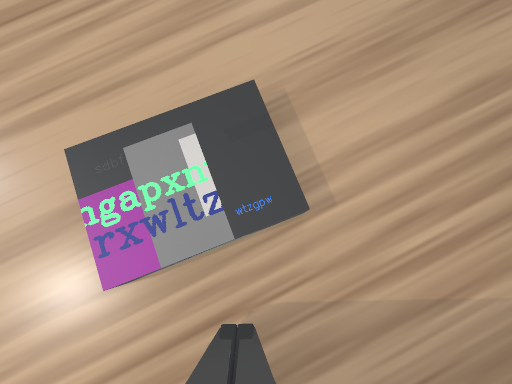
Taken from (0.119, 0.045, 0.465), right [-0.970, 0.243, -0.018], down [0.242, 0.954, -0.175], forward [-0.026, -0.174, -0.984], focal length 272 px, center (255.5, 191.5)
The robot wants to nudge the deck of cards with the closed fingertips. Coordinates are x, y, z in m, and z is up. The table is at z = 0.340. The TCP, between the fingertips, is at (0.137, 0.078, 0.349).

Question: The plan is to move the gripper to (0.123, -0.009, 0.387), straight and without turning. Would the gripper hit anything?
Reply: No

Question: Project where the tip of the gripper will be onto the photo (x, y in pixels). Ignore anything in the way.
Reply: (208, 74)

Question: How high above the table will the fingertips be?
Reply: 0.047 m
